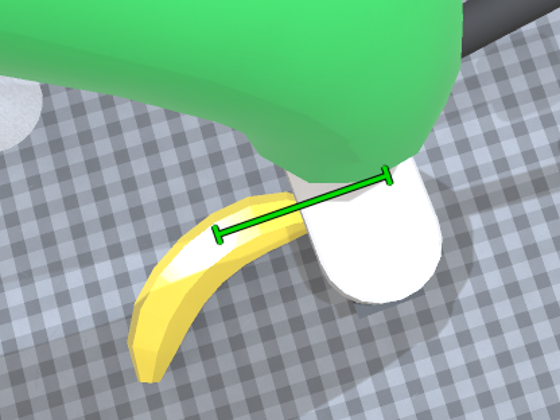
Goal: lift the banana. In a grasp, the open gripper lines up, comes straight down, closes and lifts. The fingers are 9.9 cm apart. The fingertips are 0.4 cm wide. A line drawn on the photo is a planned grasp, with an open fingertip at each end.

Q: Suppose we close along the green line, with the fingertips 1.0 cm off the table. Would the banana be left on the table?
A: Yes.
